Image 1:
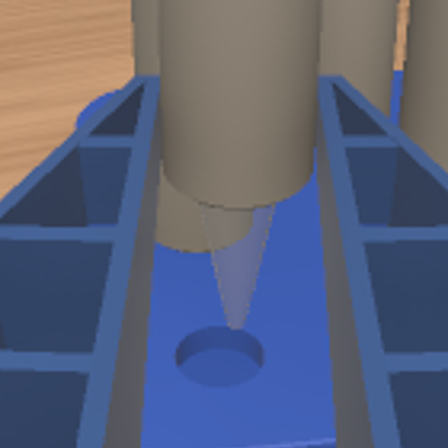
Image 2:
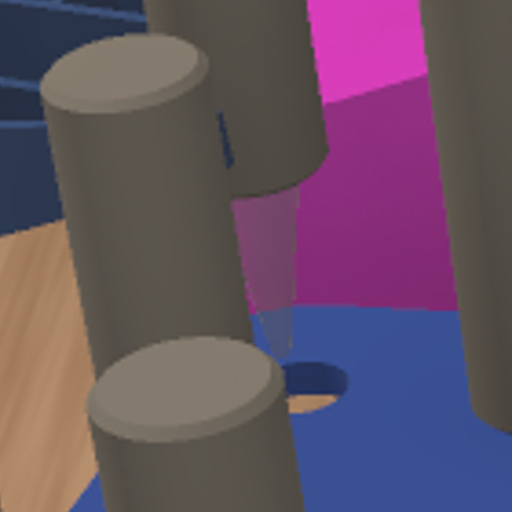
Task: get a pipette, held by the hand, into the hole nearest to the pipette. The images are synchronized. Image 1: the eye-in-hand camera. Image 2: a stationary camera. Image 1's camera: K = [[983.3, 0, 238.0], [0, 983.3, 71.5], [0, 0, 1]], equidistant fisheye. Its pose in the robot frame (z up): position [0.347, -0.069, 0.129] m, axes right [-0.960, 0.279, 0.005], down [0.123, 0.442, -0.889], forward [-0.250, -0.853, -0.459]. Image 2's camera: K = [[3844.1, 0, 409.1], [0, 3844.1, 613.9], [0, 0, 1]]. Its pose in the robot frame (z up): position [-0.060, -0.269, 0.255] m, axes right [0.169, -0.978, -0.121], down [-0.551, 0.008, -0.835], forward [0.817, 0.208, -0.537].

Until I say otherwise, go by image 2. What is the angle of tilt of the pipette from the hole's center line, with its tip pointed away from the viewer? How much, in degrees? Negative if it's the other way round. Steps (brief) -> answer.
If it were straight, the pipette would be seen about 62° from end-on
It's seen about 61° from end-on
Its top leans 62 - 61 = 1° toward the viewer, so its tip points away from the viewer
So: +1
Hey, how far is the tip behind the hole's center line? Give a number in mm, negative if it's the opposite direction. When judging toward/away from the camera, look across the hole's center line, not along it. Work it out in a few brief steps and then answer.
Image 2: tip at [282, 353], hole at [297, 387]
Image 1: tip at [235, 325], hole at [219, 355]
Let g be the gap along the axis, d the offset away from image 2's camera, and s the offset to the right in image 2
s ≈ -1.2 mm
In image 2 it looks 4.2 mm out along the axis: 0.88 g + 0.48 d = 4.2
In image 1 it looks 2.1 mm across the axis (right is positive): -0.86 d - 0.51 s = 2.1
Solving: g = 5.7 mm, d = -1.7 mm
So: -1.7
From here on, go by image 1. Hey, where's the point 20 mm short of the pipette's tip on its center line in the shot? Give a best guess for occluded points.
[237, 201]
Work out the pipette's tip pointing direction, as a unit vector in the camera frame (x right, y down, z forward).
[-0.01, 0.89, 0.46]
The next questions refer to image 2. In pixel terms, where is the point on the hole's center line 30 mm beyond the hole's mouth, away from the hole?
[261, 158]
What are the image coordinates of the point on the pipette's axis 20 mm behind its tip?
[257, 200]
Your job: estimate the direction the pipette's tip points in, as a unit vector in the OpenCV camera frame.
[0.12, 0.83, 0.54]
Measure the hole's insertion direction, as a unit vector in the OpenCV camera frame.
[0.12, 0.83, 0.54]
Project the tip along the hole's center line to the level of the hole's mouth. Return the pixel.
[289, 396]
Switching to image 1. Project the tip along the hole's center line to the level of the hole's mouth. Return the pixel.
[235, 356]
